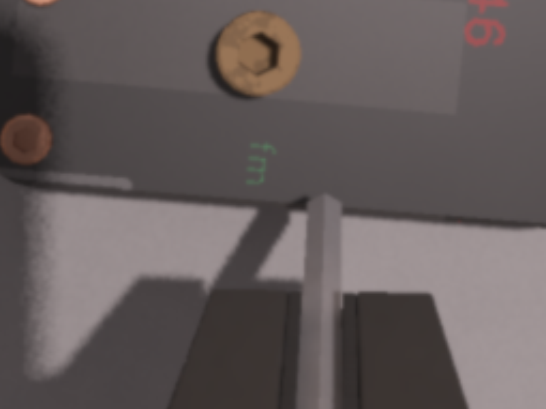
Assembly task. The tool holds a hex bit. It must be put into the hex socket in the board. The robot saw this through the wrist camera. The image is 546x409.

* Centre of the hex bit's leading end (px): [324, 210]
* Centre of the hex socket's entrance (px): [259, 54]
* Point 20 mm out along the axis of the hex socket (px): [262, 69]
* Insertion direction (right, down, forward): [-0.11, -0.03, 0.99]
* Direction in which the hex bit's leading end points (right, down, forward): [-0.03, -0.27, 0.96]

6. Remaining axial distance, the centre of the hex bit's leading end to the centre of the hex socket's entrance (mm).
Hard to tell from nearly end-on: roughly 0 to 5 mm. A side view would help.
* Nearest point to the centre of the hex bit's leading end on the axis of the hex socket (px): [259, 55]
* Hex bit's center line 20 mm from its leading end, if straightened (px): [339, 253]
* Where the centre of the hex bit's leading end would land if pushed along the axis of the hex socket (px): [323, 207]

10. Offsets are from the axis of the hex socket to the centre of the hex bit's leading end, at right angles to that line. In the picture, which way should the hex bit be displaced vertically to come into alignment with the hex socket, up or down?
Up

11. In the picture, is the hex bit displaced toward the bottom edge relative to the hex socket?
Yes

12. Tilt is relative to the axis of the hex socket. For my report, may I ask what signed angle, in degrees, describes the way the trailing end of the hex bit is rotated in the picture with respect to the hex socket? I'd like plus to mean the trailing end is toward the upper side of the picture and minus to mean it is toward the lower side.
-14°

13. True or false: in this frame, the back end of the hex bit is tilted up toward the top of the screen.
False

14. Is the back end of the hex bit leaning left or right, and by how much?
Left, 4°

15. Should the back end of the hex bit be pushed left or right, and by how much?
Right, 4°
